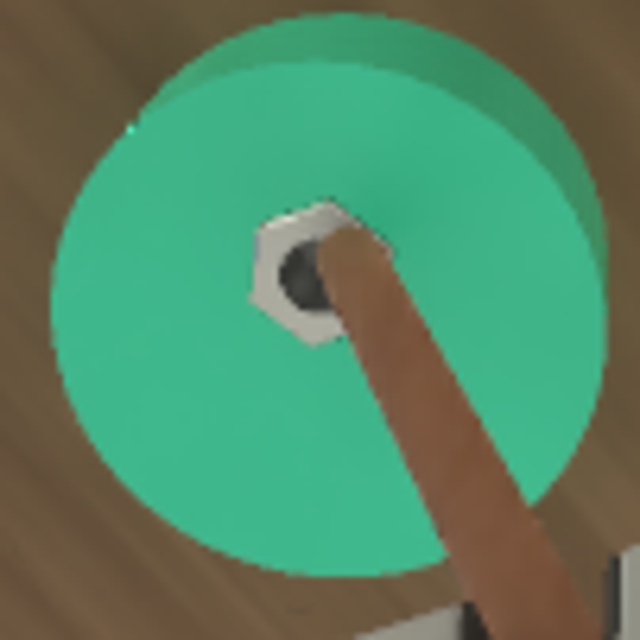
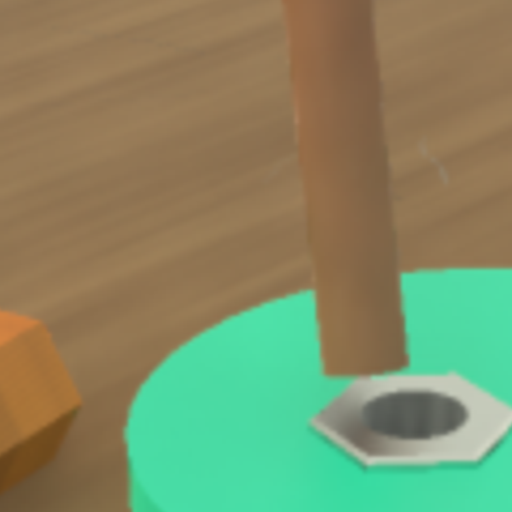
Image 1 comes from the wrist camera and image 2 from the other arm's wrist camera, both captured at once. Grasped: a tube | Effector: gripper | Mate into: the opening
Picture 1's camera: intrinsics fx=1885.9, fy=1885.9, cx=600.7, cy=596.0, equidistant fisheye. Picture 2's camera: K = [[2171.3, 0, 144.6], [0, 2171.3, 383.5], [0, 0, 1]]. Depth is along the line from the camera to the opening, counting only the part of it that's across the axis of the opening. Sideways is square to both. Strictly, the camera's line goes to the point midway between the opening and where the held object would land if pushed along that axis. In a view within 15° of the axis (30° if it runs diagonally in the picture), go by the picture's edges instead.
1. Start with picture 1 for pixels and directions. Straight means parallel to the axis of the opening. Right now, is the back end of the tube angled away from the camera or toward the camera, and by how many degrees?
Toward the camera, 8 degrees

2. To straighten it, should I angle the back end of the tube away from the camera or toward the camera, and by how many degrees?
Away from the camera, 8 degrees

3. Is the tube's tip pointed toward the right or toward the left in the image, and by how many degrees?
Toward the left, 15°

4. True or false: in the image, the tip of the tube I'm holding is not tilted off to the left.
False

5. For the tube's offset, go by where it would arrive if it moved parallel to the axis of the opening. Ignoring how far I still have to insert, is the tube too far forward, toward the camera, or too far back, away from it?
It's too far forward.

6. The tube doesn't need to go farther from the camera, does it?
Yes, it does.
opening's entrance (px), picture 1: [319, 277]
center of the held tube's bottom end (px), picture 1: [349, 258]
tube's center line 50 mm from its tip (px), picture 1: [452, 460]
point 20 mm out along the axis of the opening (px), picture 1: [288, 354]
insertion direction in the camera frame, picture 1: [0.01, -0.52, 0.86]
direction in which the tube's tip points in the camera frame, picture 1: [-0.28, -0.48, 0.83]
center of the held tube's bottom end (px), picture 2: [365, 369]
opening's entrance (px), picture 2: [414, 414]
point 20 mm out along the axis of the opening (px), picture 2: [414, 179]
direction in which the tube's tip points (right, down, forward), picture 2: [0.12, 0.98, 0.16]
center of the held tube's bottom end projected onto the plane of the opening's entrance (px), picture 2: [366, 398]
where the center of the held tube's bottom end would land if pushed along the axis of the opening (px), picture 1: [352, 249]
